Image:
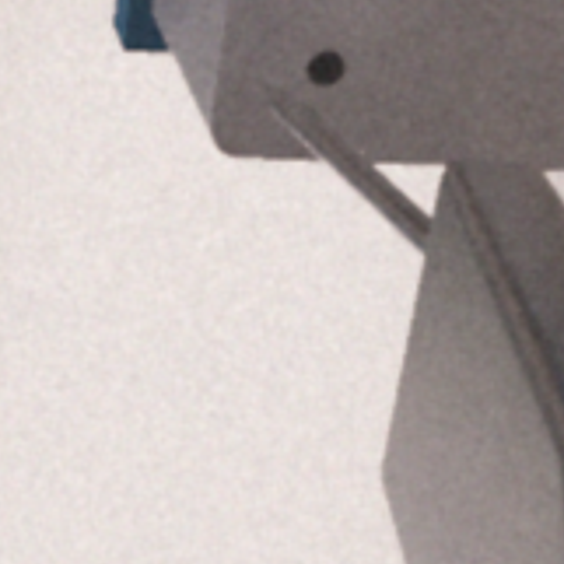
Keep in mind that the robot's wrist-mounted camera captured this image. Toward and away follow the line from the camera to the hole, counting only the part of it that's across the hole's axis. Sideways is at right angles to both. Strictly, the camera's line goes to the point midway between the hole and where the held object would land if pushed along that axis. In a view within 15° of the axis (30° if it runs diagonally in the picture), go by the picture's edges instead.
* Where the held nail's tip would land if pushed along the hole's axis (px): [257, 71]
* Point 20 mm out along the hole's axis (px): [397, 178]
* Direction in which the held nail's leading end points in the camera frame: [-0.19, -0.42, 0.89]
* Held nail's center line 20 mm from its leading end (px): [382, 195]
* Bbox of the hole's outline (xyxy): [306, 50, 345, 86]
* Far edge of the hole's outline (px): [334, 83]
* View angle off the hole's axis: 26°

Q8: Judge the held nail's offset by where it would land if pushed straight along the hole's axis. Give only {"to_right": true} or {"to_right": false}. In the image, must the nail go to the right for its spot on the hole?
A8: {"to_right": true}

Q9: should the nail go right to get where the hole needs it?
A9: yes
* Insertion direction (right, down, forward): [-0.01, -0.44, 0.90]
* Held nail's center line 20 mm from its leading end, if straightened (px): [328, 199]

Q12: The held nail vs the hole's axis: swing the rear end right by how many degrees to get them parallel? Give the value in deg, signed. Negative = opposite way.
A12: -9

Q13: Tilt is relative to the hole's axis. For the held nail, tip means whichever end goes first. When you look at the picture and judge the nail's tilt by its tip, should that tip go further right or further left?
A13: The tip should go further right.
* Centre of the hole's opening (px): [325, 68]
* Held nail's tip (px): [264, 85]
